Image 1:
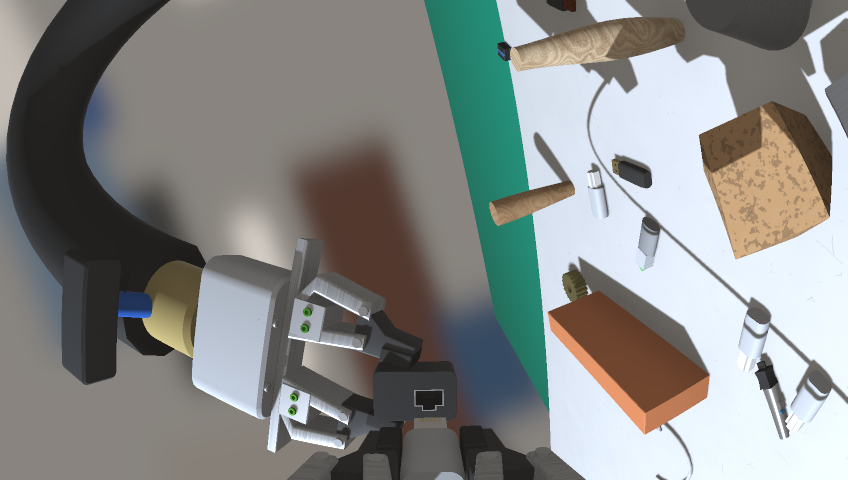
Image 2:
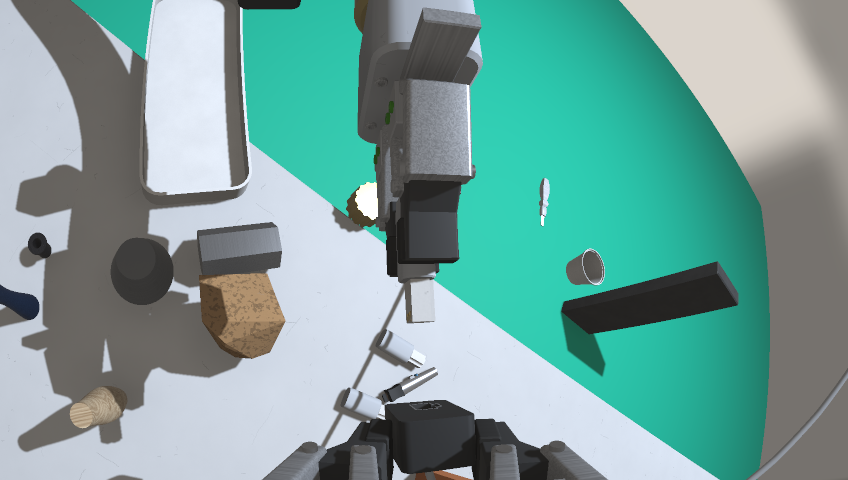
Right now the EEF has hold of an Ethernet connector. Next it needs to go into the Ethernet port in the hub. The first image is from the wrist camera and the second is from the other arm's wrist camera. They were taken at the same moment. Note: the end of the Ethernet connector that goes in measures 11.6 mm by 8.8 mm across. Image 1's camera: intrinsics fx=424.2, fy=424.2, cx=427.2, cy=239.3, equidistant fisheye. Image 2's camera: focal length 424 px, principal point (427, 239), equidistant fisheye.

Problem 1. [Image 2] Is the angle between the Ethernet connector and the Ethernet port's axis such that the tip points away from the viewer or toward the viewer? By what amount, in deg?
0°
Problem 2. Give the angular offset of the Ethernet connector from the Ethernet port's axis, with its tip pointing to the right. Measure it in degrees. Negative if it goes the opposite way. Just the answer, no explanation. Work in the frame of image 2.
0
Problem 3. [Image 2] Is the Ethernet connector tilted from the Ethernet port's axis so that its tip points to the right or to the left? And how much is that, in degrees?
0°
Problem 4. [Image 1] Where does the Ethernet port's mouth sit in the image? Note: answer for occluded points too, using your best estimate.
(429, 398)
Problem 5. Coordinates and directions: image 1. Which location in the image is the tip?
(430, 425)
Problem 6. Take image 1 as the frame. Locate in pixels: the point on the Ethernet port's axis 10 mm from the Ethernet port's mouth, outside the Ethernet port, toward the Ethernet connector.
(429, 406)
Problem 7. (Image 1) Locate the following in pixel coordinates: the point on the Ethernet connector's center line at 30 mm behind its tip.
(431, 463)
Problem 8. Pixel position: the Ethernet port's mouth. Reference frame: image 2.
(423, 406)
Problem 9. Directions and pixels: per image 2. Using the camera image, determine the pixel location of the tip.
(418, 322)
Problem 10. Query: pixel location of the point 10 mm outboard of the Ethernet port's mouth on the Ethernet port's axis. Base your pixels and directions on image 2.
(421, 378)
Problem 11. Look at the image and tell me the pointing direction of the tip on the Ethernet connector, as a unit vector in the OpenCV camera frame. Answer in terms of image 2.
[0.05, 0.97, -0.22]
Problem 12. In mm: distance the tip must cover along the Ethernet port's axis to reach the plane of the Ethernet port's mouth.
29.9 mm
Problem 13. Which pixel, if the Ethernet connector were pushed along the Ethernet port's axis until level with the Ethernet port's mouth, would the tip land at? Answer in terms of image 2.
(423, 406)
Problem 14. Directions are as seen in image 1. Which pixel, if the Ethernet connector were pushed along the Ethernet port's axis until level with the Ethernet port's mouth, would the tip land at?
(429, 398)
